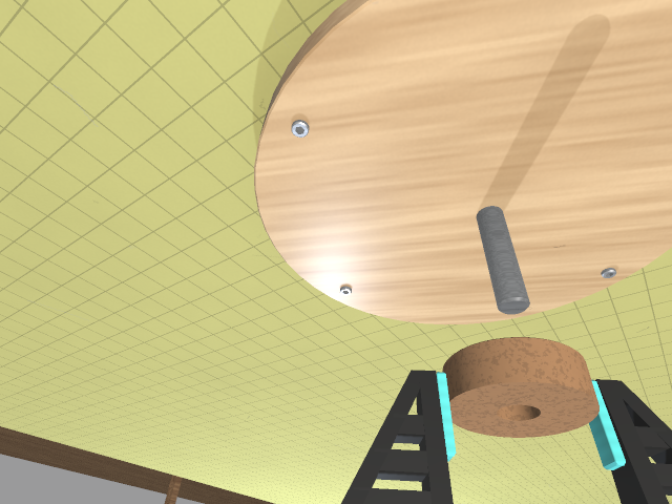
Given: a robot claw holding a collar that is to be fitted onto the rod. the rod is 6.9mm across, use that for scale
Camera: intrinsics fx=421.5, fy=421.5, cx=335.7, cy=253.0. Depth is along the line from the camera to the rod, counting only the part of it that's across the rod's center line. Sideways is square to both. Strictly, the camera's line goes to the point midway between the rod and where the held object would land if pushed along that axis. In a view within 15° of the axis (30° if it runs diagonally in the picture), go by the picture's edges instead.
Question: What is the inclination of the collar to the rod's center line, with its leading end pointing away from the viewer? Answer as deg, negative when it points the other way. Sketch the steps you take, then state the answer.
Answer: If it were straight, the collar would be seen about 66° from end-on
It's seen about 64° from end-on
Its back end leans 66 - 64 = 2° toward the viewer, so its leading end points away from the viewer
Answer: 2
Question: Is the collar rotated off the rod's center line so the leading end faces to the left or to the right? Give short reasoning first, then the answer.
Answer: Leading end at (510, 370)
10 mm back along its center line: (519, 419)
If it were straight, that would be at (522, 420)
The difference has a component of 2.6 px to the left
At about 5.65 px/mm, that's 2.6 / 5.65 = 0.5 mm
Its back end leans asin(0.5 / 10) = 3° that way, so its leading end points to the right
Answer: Right
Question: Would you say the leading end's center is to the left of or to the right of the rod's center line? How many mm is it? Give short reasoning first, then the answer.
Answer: Leading end at (510, 370), rod at (514, 307)
Gap along the axis ≈ 14.4 mm
Pushed straight on, it lands at (496, 310)
Its miss has a component of 17.6 px to the left
Scale that way ≈ 4.74 px/mm
Offset = 17.6 / 4.74 = 3.7 mm
Answer: 3.7 mm left
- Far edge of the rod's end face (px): (515, 314)
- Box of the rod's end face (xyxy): [500, 300, 527, 314]
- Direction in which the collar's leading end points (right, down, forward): [0.10, -0.75, 0.65]
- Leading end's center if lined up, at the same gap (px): (530, 368)
